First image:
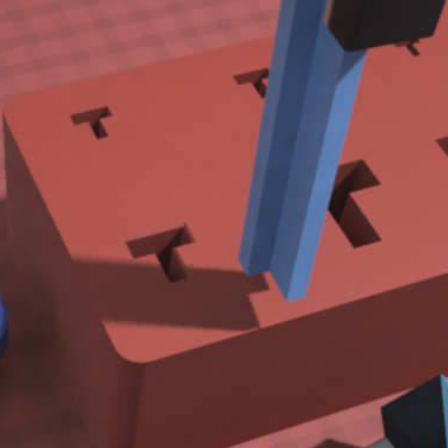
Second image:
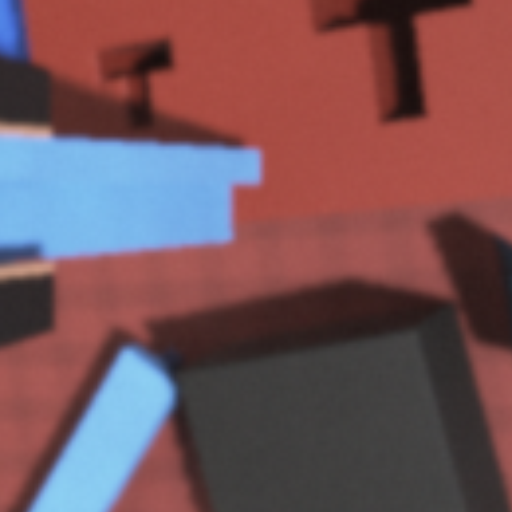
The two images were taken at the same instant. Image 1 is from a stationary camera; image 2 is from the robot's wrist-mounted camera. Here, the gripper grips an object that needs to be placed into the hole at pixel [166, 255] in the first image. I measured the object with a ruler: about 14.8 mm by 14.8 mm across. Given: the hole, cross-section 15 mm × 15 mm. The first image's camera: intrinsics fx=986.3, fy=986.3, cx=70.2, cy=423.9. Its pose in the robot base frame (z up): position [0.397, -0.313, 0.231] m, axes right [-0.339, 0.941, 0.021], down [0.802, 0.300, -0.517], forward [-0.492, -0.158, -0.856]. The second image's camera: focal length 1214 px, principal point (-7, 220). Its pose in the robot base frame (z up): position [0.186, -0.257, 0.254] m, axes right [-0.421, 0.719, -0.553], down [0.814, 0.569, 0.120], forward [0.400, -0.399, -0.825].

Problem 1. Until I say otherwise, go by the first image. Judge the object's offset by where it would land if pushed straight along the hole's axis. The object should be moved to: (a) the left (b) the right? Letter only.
a

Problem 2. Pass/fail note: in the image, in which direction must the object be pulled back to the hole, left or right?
Left

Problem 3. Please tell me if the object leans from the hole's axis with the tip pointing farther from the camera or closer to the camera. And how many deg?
Closer, 4°

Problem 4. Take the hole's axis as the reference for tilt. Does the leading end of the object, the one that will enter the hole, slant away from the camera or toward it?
toward
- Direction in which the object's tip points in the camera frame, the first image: [0.02, 0.59, 0.81]

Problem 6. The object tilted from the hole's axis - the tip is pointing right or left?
Right
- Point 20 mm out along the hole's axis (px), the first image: (176, 194)

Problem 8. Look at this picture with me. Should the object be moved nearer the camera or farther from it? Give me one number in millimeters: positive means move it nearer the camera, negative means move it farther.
-7 mm
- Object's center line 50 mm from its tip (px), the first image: (325, 78)
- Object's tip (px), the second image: (219, 196)
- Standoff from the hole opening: 9 mm
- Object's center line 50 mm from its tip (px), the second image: (66, 199)
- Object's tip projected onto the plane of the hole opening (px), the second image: (240, 191)
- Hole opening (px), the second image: (136, 85)
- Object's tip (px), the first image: (281, 277)

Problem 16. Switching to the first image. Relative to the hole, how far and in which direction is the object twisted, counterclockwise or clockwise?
It's twisted 5° clockwise.
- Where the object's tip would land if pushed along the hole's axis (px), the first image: (273, 303)
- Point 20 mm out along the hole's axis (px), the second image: (82, 89)
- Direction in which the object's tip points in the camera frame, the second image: [0.57, -0.02, 0.82]

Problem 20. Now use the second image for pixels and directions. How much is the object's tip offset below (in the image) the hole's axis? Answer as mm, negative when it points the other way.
21

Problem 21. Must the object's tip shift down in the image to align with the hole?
No
